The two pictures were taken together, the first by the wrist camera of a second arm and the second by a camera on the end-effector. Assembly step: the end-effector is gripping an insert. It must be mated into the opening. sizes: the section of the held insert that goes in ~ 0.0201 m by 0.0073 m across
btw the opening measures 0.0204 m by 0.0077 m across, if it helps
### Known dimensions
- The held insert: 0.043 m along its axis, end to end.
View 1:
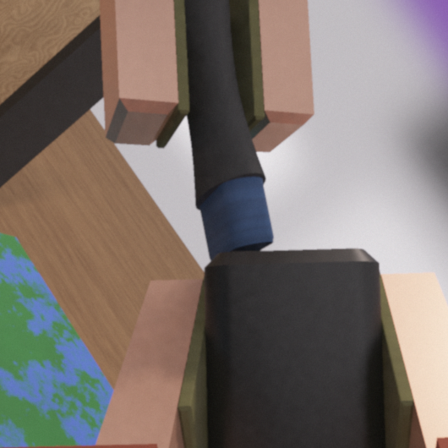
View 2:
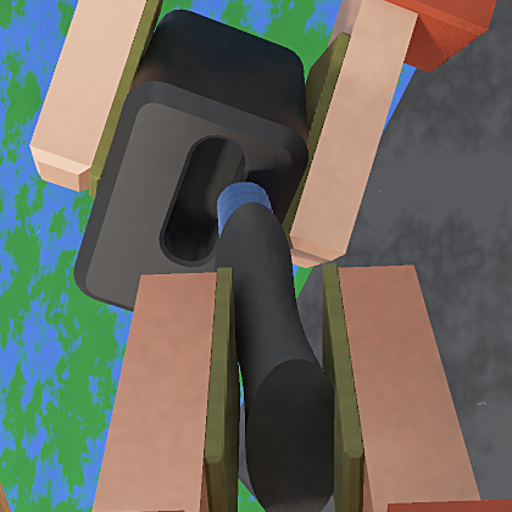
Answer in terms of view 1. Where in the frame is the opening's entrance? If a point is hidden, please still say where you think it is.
(283, 259)
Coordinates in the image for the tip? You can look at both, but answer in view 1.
(241, 253)
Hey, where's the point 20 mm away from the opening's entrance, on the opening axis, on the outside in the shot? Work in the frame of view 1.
(280, 143)
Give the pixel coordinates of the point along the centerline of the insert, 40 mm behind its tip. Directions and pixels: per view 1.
(197, 32)
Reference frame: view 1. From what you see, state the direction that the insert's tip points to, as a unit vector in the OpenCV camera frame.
[0.20, 0.98, -0.04]
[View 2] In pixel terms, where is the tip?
(244, 240)
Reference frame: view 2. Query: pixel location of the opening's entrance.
(203, 204)
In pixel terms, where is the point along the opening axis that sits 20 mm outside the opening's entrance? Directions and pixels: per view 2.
(191, 274)
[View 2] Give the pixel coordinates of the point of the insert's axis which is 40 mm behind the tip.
(290, 428)
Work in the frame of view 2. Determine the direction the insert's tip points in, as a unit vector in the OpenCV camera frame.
[-0.15, -0.57, 0.81]
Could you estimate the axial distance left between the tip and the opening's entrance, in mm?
1.6 mm
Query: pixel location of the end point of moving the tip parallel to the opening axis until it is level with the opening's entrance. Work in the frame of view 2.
(244, 235)
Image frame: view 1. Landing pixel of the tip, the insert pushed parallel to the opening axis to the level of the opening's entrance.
(241, 262)
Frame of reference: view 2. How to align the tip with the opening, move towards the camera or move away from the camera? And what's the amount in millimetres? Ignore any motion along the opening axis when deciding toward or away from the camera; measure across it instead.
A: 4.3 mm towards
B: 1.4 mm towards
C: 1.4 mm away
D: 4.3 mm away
A
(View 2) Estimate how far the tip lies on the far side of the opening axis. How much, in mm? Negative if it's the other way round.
4.3
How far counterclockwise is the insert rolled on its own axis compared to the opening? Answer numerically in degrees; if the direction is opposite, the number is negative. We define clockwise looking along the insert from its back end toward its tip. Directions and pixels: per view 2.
23
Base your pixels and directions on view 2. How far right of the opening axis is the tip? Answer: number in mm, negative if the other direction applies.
6.6
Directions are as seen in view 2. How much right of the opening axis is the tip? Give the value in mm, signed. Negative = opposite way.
6.6
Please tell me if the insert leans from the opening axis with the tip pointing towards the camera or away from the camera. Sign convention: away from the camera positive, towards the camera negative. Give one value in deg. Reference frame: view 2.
-2
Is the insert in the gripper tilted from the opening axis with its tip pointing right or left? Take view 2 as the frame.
left
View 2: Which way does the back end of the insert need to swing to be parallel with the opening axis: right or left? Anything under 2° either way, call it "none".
left
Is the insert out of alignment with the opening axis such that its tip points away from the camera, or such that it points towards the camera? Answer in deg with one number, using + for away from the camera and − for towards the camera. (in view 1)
0
